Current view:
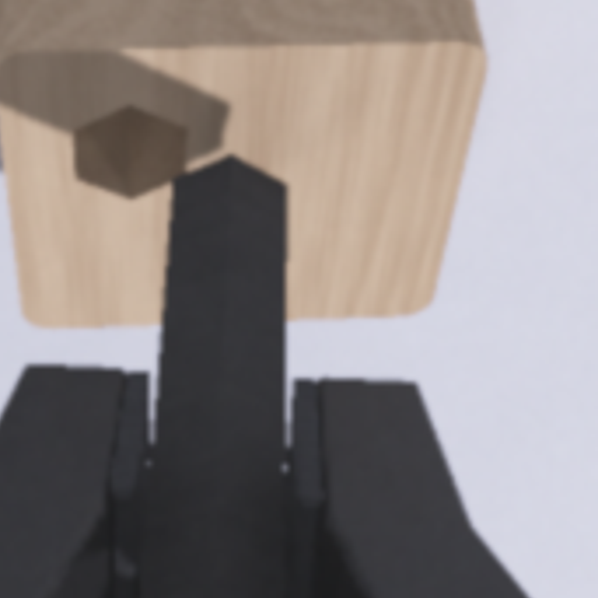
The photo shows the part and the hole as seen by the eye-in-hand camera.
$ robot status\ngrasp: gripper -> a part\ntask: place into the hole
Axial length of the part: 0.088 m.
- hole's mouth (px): [130, 154]
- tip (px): [229, 208]
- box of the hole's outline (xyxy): [72, 107, 188, 197]
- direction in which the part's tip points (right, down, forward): [0.02, -0.79, 0.61]
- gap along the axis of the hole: 8 mm
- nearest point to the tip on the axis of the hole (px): [134, 216]
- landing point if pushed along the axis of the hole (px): [222, 146]
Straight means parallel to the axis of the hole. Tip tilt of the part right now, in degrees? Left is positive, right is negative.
-6°
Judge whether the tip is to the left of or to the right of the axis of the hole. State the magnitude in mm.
9 mm right
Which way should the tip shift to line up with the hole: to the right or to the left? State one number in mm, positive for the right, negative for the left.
-9
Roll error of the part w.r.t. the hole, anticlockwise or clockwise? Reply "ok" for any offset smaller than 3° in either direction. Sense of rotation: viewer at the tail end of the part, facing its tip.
ok
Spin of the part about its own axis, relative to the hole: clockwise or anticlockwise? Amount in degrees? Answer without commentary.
0°
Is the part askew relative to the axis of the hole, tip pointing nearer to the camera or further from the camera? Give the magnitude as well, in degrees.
9° further
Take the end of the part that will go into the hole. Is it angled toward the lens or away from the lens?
Away from the lens
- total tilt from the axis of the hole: 11°
